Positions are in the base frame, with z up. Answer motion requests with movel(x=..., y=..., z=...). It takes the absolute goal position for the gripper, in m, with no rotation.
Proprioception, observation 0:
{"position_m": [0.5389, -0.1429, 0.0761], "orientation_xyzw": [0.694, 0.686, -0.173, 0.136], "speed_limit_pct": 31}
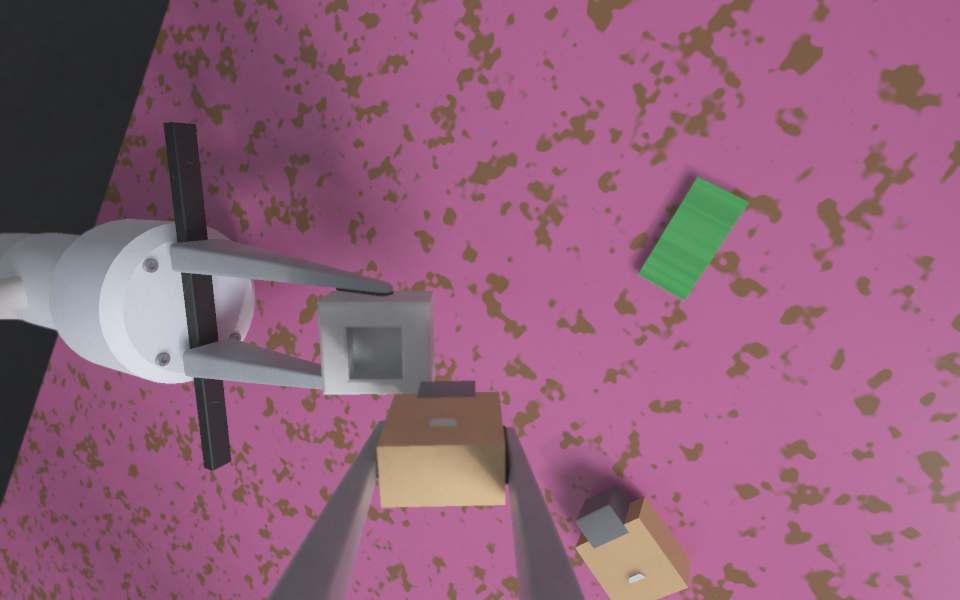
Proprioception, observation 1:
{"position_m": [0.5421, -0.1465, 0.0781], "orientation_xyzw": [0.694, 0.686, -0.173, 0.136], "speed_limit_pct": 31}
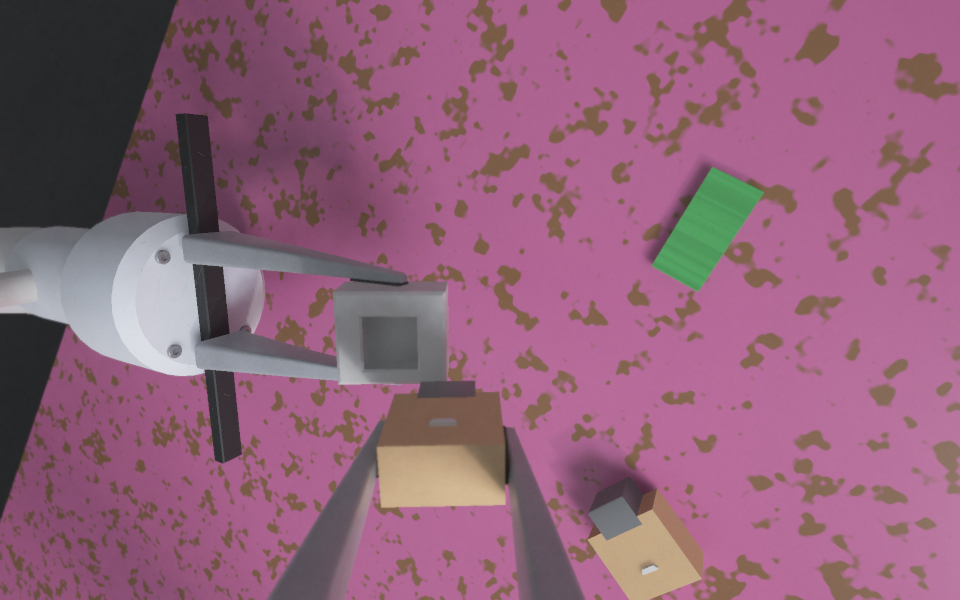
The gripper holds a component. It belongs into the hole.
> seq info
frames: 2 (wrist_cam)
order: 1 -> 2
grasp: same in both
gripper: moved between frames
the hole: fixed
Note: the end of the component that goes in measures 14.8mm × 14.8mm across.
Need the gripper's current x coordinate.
0.5421
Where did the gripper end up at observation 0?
[0.5389, -0.1429, 0.0761]
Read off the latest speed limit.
31%
